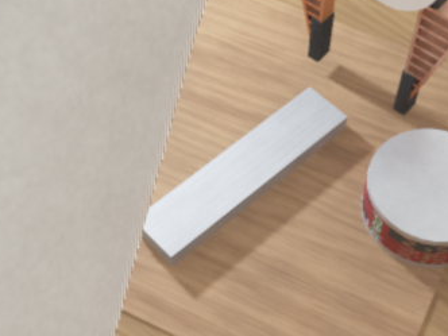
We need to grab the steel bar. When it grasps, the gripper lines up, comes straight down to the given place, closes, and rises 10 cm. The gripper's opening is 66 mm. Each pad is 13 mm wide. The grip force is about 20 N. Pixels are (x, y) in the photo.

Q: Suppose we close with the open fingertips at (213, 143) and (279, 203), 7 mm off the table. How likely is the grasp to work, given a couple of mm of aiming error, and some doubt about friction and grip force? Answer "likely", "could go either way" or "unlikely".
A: likely
